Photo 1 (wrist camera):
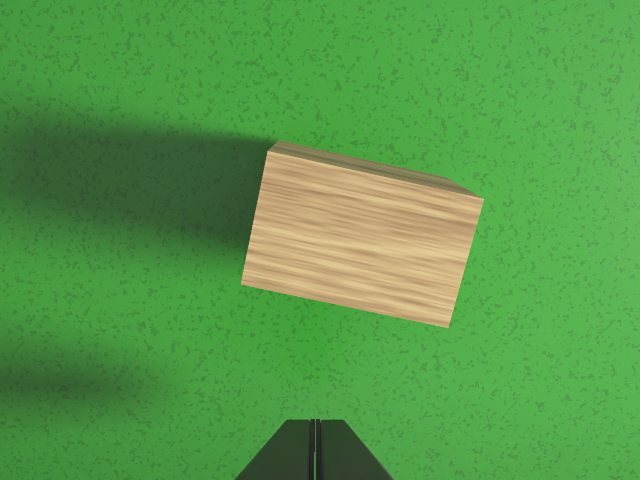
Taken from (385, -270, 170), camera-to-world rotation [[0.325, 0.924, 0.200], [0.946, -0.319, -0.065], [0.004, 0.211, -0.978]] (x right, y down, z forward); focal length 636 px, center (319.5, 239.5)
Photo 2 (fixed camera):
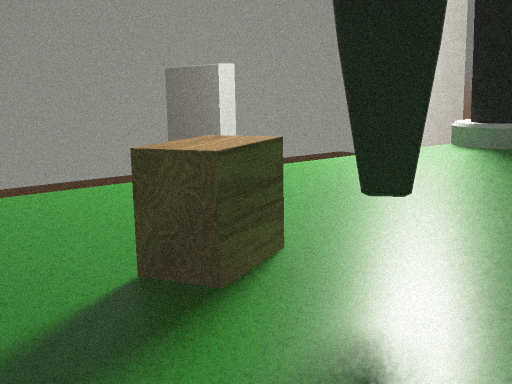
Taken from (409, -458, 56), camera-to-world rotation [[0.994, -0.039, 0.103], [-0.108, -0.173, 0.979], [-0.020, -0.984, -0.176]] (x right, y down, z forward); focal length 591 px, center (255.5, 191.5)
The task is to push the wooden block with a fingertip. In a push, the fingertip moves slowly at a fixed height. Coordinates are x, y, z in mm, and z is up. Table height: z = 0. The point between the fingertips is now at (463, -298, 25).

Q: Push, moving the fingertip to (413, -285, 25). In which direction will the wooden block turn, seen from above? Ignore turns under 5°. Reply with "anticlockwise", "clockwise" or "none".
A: clockwise

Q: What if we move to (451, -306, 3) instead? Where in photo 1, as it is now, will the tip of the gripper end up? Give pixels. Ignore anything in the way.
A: (274, 372)

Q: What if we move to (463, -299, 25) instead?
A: (310, 443)

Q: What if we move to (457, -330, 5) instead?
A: (201, 417)
